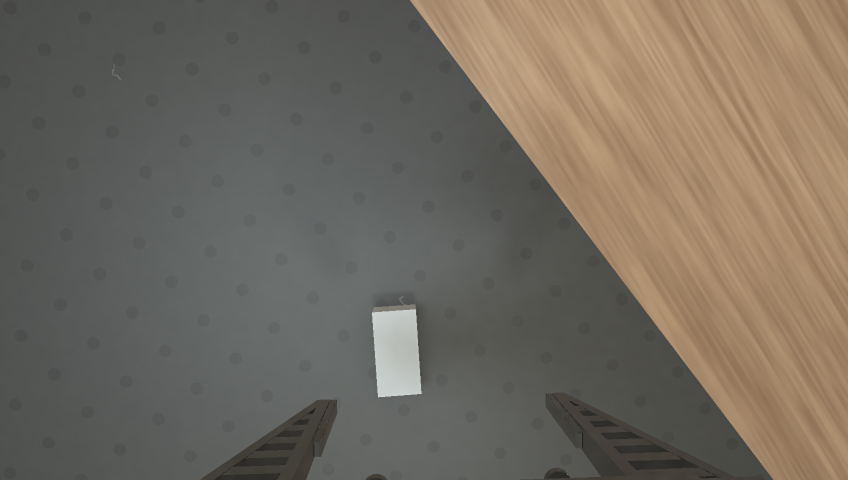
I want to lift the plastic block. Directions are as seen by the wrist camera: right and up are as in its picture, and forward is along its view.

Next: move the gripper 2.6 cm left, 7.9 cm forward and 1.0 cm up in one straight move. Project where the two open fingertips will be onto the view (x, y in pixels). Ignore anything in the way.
[317, 327] and [452, 324]

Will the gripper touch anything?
Yes.
